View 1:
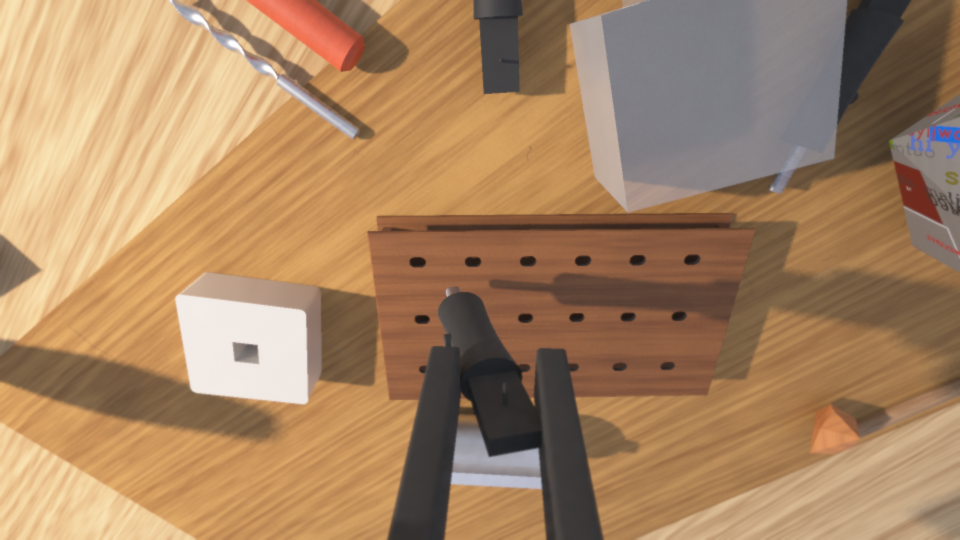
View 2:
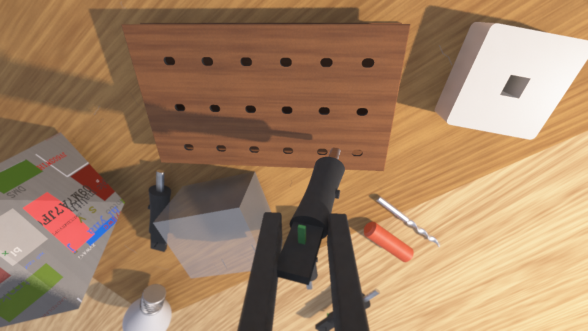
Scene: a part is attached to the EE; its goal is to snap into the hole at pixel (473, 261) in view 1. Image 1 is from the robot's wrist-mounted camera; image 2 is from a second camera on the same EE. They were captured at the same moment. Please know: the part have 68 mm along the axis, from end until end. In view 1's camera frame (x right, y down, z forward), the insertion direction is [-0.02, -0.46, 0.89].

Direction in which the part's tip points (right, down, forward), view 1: [-0.23, -0.35, 0.91]
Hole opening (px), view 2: (322, 151)
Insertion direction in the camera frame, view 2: [0.09, -0.50, 0.86]
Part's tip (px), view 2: (335, 150)
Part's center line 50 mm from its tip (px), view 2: (308, 229)
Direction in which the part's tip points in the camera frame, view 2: [0.29, -0.57, 0.77]
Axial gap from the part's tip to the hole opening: 9.1 mm
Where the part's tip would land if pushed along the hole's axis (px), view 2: (335, 142)
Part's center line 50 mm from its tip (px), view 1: (492, 383)
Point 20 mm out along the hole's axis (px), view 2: (321, 171)
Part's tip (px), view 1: (453, 291)

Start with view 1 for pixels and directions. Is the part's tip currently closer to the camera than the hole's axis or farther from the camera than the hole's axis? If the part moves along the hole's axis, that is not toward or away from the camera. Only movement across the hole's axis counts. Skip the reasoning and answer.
Farther

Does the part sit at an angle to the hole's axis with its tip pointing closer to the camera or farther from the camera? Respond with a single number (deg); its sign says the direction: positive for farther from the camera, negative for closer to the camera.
7

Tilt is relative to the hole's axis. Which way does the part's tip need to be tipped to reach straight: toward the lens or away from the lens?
Toward the lens, by 7°.
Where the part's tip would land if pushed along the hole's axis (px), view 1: (454, 277)

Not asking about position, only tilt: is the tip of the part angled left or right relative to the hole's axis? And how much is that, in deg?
Left, 11°

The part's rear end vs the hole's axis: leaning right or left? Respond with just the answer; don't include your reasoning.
Right

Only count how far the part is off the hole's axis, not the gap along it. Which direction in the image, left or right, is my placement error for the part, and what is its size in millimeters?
Left, 5.7 mm

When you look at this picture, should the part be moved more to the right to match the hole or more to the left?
right

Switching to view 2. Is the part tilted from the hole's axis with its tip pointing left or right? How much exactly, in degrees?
Right, 12°

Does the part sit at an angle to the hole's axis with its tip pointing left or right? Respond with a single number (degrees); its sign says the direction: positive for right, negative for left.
12

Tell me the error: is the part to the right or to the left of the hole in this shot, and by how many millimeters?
To the right, 6.5 millimeters

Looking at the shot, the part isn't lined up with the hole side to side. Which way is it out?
Right
